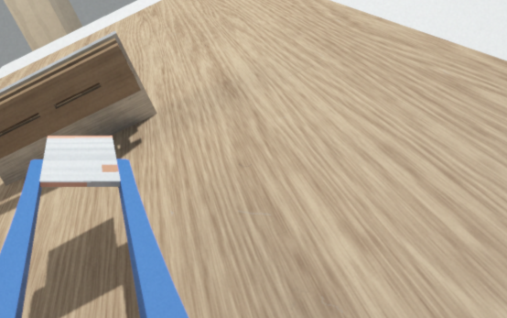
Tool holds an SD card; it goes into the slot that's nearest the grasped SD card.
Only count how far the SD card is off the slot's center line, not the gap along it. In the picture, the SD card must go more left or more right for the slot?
More left

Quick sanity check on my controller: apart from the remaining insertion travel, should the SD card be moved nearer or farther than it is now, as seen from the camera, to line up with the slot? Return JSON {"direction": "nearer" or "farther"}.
{"direction": "nearer"}

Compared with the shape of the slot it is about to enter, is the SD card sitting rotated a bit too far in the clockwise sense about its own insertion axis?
Yes

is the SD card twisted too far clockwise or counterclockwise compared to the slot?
clockwise

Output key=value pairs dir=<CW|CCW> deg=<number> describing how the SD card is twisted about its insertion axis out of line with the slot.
dir=CW deg=27
